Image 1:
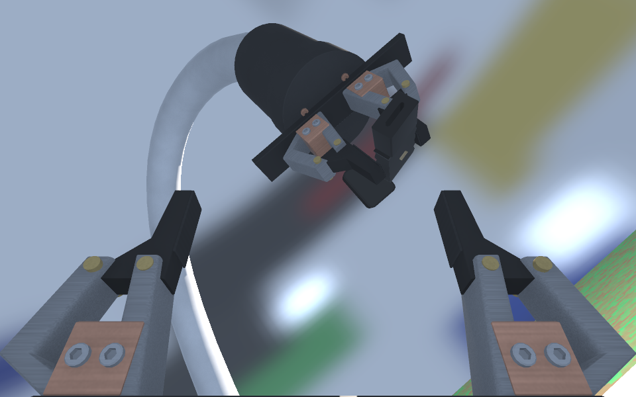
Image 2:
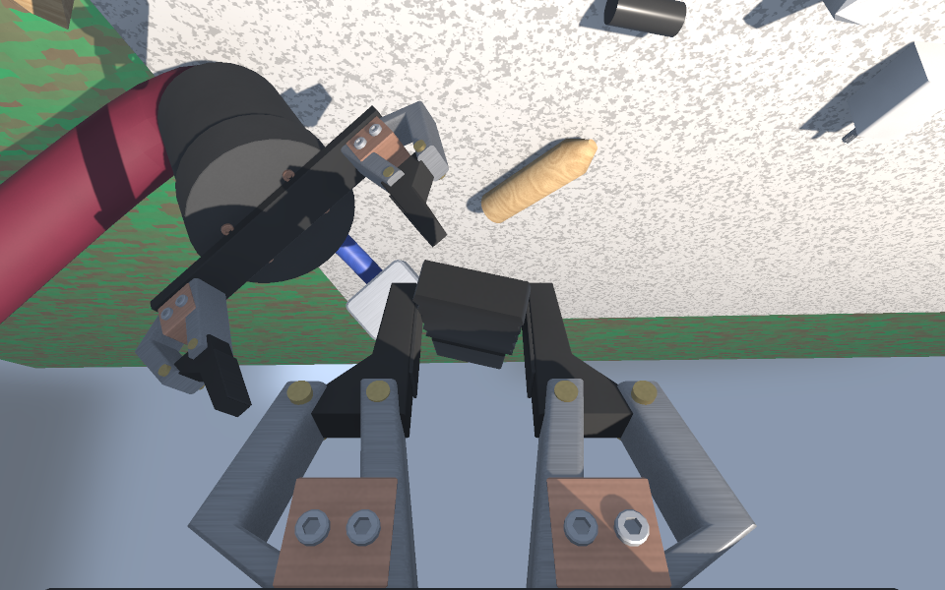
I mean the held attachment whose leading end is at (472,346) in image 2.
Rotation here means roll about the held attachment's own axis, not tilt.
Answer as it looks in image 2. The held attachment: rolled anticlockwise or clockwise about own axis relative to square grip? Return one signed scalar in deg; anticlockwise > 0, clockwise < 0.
-13

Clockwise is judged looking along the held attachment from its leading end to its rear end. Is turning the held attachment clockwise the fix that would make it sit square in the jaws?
yes
